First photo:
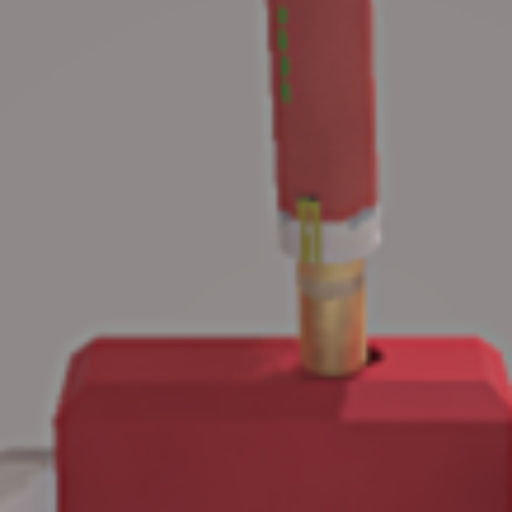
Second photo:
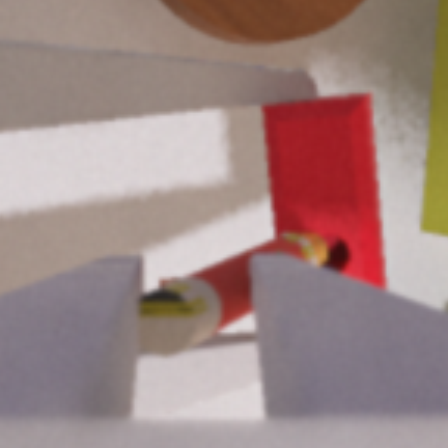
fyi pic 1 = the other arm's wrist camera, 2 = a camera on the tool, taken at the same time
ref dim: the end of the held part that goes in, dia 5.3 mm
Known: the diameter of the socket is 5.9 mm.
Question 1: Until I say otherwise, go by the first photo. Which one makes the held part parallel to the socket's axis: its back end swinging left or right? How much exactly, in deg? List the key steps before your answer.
Tip at (334, 359)
20 mm back along its center line: (324, 123)
If it were straight, that would be at (334, 110)
The difference has a component of 10.2 px left
At about 13.4 px/mm, that's 10.2 / 13.4 = 0.8 mm
Its back end leans asin(0.8 / 20) = 2° that way, so its tip points right
Answer: 2 deg right
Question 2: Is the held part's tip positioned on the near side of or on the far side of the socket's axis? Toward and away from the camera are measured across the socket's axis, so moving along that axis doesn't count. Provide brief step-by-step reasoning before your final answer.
Tip at (334, 359), socket at (345, 354)
Gap along the axis ≈ 0.6 mm
Pushed straight in, it lands at (334, 366)
Its miss has a component of 12.0 px to the near side
Scale that way ≈ 4.27 px/mm
Offset = 12.0 / 4.27 = 2.8 mm
Answer: Near side
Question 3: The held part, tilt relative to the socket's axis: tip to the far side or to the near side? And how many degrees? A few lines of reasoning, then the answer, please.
If it were straight, the held part would be seen about 70° from end-on
It's seen about 61° from end-on
Its back end leans 70 - 61 = 9° to the near side, so its tip points to the far side
Answer: 9 deg to the far side
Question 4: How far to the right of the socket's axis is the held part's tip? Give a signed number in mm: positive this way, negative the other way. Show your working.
Tip at (334, 359), socket at (345, 354)
Gap along the axis ≈ 0.6 mm
Pushed straight in, it lands at (334, 366)
Its miss has a component of 11.2 px left
Scale that way ≈ 12.68 px/mm
Offset = 11.2 / 12.68 = 0.9 mm
Answer: -0.9
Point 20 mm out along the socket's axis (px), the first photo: (346, 109)
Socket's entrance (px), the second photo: (330, 255)
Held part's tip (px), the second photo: (310, 250)
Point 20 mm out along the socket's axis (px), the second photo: (316, 280)
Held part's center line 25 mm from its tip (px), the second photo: (259, 275)
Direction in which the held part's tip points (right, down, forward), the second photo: [0.35, -0.16, 0.92]
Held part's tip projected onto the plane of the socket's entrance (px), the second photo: (310, 249)
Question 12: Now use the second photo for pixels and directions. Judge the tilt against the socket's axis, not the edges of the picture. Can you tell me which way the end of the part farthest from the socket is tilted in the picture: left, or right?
Left
